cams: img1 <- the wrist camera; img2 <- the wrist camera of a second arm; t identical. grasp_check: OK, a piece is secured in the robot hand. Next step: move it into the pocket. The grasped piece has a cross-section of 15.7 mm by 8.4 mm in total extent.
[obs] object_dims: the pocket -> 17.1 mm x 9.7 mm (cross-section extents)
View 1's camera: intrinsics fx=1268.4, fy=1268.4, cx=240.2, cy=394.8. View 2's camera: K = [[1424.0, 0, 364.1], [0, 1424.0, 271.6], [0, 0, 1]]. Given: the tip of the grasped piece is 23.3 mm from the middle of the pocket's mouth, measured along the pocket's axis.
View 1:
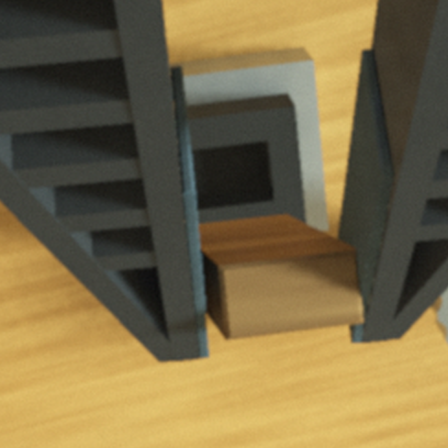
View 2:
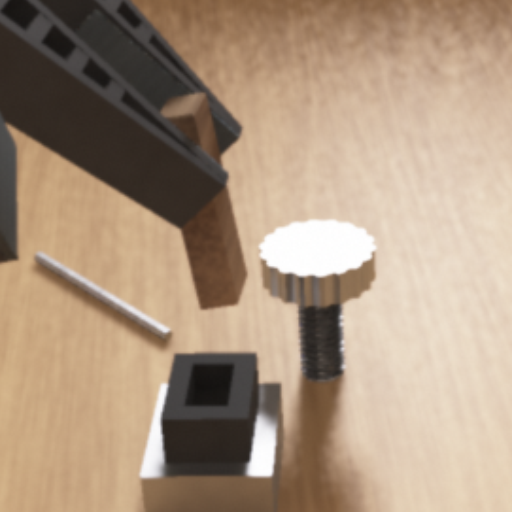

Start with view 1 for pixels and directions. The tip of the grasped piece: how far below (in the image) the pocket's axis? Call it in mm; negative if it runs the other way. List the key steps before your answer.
Tip at (235, 249), pocket at (218, 177)
Gap along the axis ≈ 23.3 mm
Pushed straight in, it lands at (226, 207)
Its miss has a component of 30.0 px down in the image
Scale that way ≈ 6.16 px/mm
Offset = 30.0 / 6.16 = 4.9 mm
=> 4.9

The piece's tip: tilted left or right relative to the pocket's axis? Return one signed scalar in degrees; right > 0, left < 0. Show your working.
Tip at (235, 249)
30 mm back along its center line: (272, 278)
If it were straight, that would be at (249, 320)
The difference has a component of 22.3 px right
At about 8.24 px/mm, that's 22.3 / 8.24 = 2.7 mm
Its back end leans asin(2.7 / 30) = 5° that way, so its tip points left
=> -5

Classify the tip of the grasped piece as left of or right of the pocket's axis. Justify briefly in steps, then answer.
Tip at (235, 249), pocket at (218, 177)
Gap along the axis ≈ 23.3 mm
Pushed straight in, it lands at (226, 207)
Its miss has a component of 8.3 px right
Scale that way ≈ 6.27 px/mm
Offset = 8.3 / 6.27 = 1.3 mm
=> Right

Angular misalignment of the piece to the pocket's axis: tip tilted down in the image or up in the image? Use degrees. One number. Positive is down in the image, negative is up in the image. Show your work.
Tip at (235, 249)
30 mm back along its center line: (272, 278)
If it were straight, that would be at (249, 320)
The difference has a component of 39.3 px up in the image
At about 7.84 px/mm, that's 39.3 / 7.84 = 5.0 mm
Its back end leans asin(5.0 / 30) = 10° that way, so its tip points down in the image
=> 10

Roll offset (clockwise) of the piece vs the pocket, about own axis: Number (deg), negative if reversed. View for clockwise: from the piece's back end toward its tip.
2

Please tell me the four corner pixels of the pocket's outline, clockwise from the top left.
(160, 154), (268, 140), (274, 200), (168, 214)

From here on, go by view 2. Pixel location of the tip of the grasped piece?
(224, 293)

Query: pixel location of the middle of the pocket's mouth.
(209, 384)

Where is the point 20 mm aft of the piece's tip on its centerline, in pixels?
(204, 208)

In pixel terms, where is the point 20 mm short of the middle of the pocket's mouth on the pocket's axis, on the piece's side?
(202, 308)

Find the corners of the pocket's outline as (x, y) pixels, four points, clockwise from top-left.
(192, 364), (234, 363), (228, 405), (183, 406)

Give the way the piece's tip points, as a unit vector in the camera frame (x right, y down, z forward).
[0.18, 0.91, 0.39]

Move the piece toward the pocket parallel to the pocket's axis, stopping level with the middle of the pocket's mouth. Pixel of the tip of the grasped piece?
(232, 382)

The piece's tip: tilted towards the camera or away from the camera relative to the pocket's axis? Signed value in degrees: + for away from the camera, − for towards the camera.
-8

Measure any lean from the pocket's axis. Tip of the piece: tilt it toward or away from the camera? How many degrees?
Away, 8°
